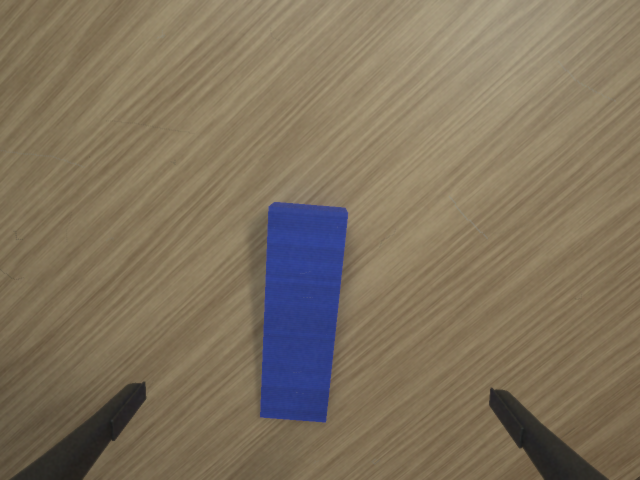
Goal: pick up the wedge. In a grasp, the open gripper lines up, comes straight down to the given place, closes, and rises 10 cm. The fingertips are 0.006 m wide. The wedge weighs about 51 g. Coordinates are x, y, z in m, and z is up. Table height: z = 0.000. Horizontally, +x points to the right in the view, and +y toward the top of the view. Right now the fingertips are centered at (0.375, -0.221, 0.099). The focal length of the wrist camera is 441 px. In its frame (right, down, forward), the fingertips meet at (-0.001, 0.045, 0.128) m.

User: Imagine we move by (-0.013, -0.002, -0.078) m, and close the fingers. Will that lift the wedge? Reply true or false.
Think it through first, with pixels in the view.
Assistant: Open fingertips: (184, 309) and (399, 313)
Their height above the table: 0.021 m
Way in: clear.
Between the pads: nothing. They close 0.004 m short of it.
Answer: false

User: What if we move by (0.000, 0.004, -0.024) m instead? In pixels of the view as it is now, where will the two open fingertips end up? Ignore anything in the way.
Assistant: (173, 343) and (463, 348)

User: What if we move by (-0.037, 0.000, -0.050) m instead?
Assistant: (101, 327) and (349, 332)

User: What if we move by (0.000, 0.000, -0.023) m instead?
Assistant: (172, 356) and (464, 361)
